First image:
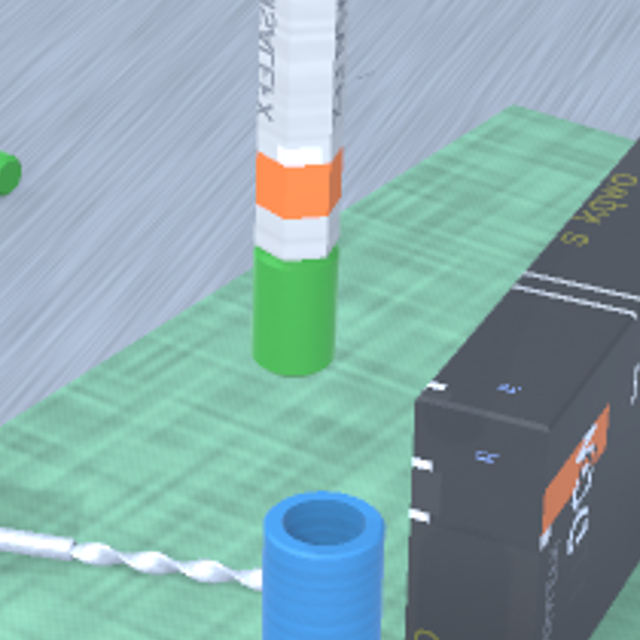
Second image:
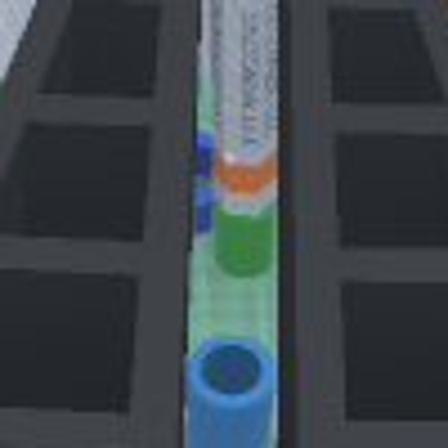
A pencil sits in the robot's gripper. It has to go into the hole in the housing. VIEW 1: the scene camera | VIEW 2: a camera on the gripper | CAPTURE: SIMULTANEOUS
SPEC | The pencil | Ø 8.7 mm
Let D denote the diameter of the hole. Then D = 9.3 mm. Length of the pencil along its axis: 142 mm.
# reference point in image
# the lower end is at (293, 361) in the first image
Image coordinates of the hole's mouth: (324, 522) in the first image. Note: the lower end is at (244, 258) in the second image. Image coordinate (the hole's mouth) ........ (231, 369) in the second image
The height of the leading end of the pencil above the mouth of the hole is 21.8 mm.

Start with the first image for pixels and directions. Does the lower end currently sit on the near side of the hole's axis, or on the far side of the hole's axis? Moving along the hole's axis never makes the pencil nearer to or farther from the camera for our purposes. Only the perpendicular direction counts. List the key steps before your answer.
The first image: lower end at (293, 361), hole at (324, 522)
The second image: lower end at (244, 258), hole at (231, 369)
Let g be the gap along the axis, d the offset away from the first image's camera, and s the offset to the right in the first image
s ≈ -3.6 mm
In the first image it looks 16.7 mm out along the axis: 0.84 g + 0.55 d = 16.7
In the second image it looks 15.9 mm out along the axis: 0.56 g - 0.63 d - 0.54 s = 15.9
Solving: g = 21.7 mm, d = -2.8 mm
So: near side

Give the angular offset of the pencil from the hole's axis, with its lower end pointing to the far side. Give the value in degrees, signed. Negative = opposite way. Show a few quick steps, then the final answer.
If it were straight, the pencil would be seen about 60° from end-on
It's seen about 58° from end-on
Its top leans 60 - 58 = 2° to the near side, so its lower end points to the far side
So: 2
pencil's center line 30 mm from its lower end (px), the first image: (301, 98)
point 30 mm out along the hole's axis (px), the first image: (329, 278)
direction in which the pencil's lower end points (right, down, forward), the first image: [-0.02, 0.81, 0.58]
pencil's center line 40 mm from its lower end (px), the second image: (245, 61)
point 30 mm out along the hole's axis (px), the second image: (238, 248)
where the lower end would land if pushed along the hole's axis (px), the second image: (239, 345)
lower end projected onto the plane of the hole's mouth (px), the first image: (290, 535)

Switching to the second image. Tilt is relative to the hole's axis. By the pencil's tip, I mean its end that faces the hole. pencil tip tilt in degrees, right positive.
2
